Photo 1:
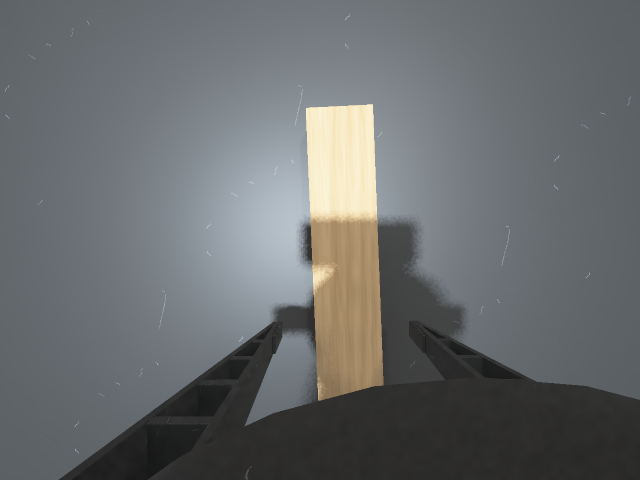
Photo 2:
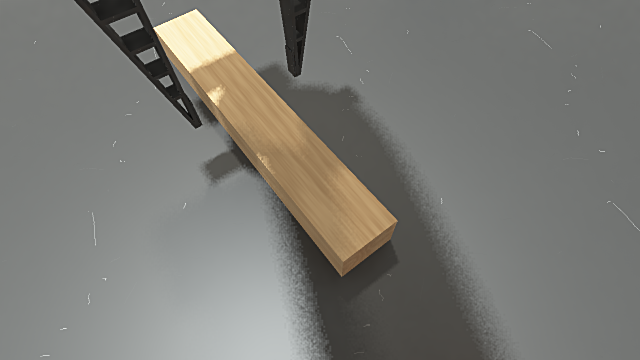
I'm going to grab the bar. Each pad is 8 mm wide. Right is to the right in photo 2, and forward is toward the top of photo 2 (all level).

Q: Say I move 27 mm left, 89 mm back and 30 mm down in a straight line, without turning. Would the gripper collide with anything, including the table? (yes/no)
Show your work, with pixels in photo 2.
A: Path of the gripper's tip: (247, 96) to (196, 248)
Height above the table: 40 mm to 10 mm
After 41 mm, a finger hits the bar at (271, 127).
Answer: yes
